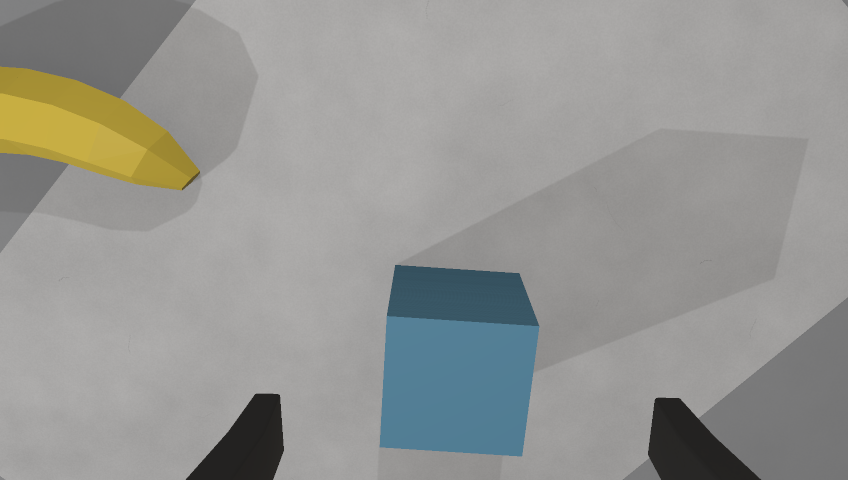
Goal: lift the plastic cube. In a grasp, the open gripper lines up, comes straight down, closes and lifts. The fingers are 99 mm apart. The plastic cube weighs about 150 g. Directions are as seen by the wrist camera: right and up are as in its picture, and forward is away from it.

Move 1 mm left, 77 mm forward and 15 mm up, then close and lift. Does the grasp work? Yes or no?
Yes

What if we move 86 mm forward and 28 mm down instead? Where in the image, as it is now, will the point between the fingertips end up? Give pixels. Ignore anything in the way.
[451, 433]
